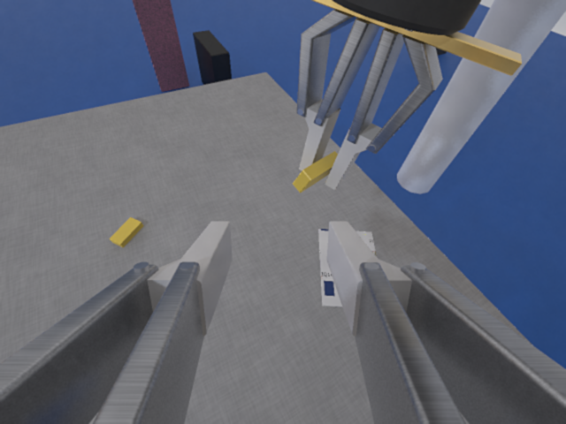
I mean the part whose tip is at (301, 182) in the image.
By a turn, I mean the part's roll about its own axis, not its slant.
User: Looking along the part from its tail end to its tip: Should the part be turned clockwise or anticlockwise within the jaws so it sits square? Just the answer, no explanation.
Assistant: Clockwise
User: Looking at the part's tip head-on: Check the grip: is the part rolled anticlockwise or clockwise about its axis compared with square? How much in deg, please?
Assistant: Clockwise, 16°
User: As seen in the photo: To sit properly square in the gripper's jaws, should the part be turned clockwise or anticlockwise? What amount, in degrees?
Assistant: Anticlockwise, 16°
